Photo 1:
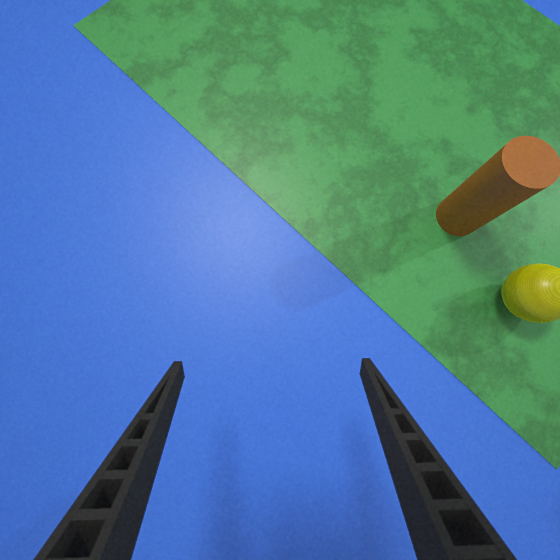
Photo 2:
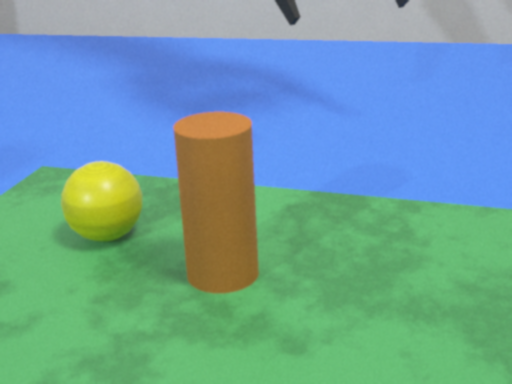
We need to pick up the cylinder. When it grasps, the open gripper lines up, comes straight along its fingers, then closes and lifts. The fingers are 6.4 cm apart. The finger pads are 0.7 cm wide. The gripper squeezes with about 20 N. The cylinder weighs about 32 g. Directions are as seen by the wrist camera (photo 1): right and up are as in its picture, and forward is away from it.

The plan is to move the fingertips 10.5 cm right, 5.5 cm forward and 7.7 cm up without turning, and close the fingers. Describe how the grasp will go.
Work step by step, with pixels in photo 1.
Open fingertips: [412, 195] and [530, 195]
Their height above the table: 3.5 cm
Way in: clear.
The fingers overlap it by 2.0 cm from their tips.
Width at the pads: 2.6 cm
Once gripped, the pads press on it about 10° from head-on.
Weight: about 32 g
Center of mass: [487, 193]
The pads can hold that.
Answer: It's held firmly, and lifts cleanly.

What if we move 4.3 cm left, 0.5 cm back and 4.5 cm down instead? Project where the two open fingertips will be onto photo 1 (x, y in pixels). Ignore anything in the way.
[55, 504] and [242, 499]

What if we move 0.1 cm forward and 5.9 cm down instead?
[184, 530] and [359, 525]

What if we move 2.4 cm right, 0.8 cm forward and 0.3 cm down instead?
[251, 370] and [416, 367]

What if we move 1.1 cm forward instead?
[191, 361] and [353, 358]

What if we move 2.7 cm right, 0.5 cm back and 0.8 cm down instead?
[258, 397] and [443, 393]

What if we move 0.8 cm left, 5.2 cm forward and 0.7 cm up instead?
[198, 327] and [320, 325]

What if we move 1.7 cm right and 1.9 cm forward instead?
[238, 356] and [390, 354]

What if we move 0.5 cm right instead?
[198, 369] and [375, 366]
